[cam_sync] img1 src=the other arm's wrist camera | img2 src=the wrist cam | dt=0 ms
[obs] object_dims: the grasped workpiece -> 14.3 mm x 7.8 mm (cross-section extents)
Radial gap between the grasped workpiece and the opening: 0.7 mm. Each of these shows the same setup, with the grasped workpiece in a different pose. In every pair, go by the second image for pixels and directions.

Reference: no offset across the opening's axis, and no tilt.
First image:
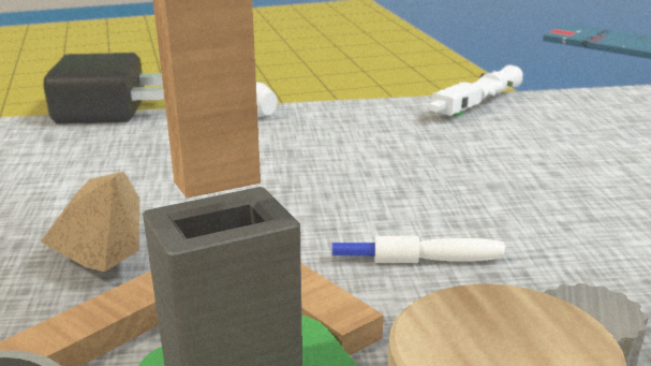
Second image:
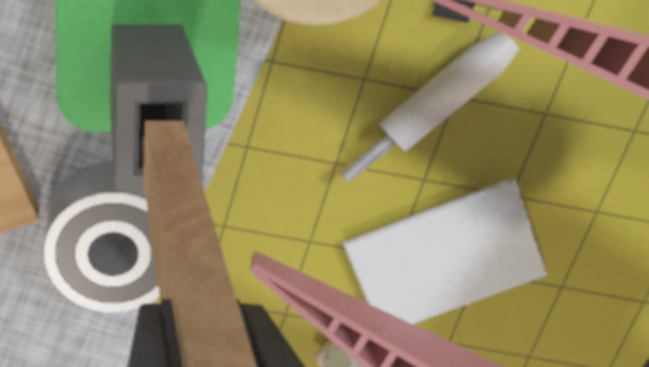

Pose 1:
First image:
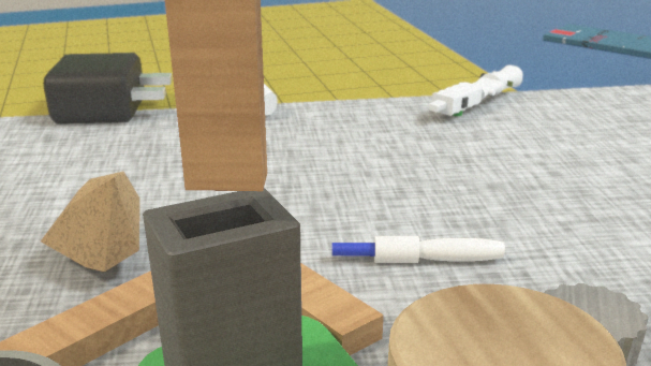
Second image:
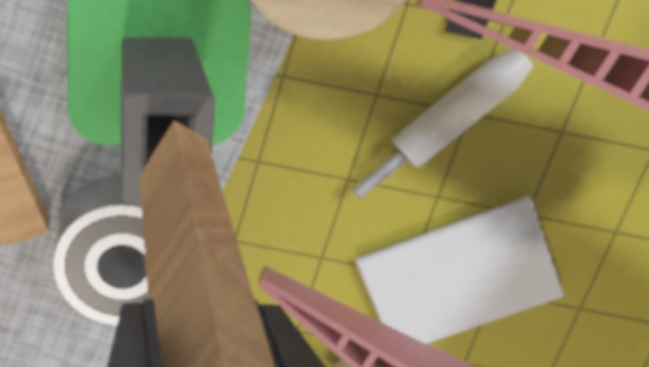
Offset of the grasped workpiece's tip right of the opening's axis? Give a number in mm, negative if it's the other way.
1
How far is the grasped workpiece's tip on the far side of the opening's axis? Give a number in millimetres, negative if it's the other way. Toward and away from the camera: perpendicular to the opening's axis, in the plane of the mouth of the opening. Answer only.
-2
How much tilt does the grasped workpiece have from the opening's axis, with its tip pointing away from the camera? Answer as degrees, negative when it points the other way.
0
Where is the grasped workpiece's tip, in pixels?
(172, 157)

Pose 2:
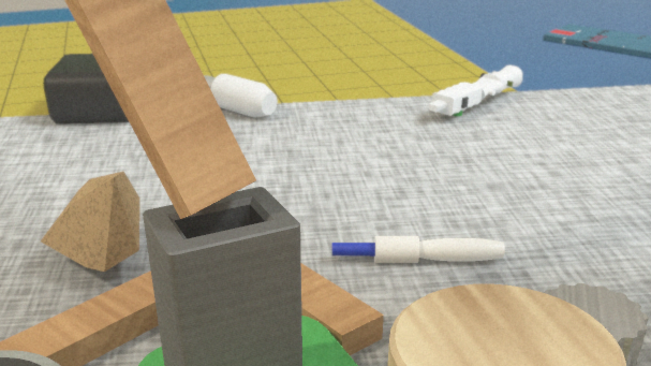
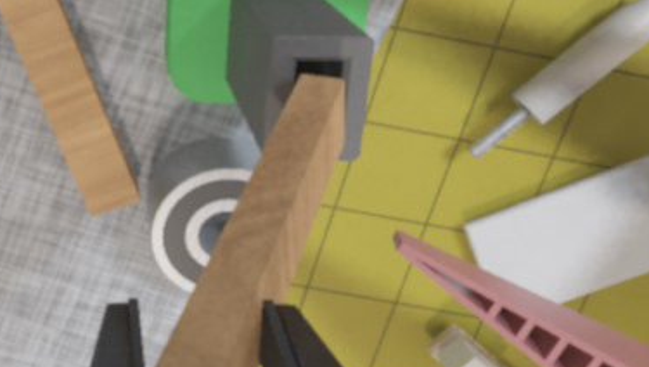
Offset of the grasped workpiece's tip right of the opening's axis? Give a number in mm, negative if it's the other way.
0
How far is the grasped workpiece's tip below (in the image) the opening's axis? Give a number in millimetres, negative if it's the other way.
0
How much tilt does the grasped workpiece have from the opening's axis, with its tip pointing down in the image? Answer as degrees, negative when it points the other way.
-15
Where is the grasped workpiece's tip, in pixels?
(323, 108)

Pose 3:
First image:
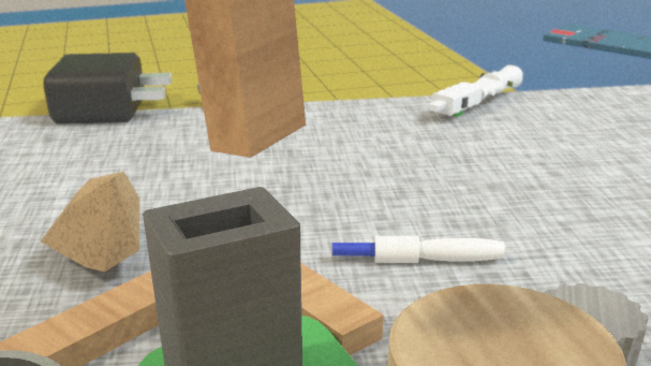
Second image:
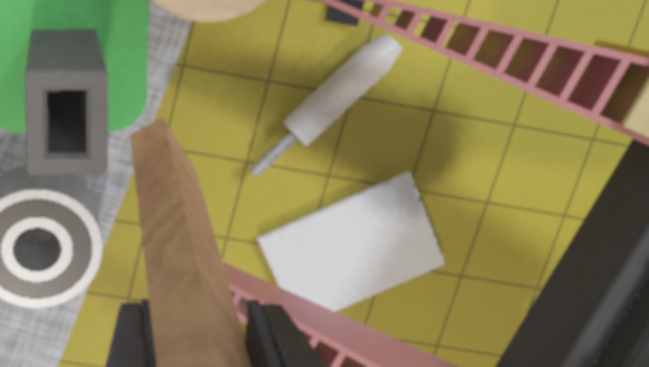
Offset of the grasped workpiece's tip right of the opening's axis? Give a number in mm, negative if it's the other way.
19
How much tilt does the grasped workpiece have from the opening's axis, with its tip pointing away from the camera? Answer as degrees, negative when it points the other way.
-3
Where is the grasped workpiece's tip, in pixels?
(163, 153)
